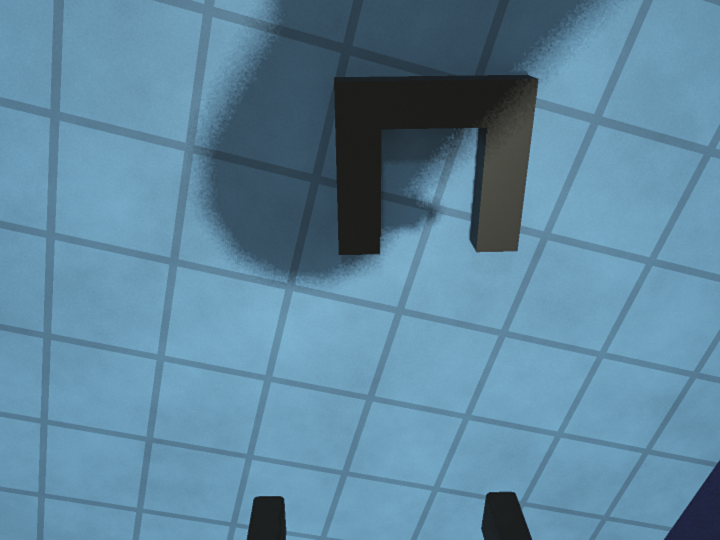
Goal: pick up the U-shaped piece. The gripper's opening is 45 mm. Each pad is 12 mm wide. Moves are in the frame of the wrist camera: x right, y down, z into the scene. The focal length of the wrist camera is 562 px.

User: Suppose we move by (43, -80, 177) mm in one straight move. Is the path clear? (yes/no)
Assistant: no
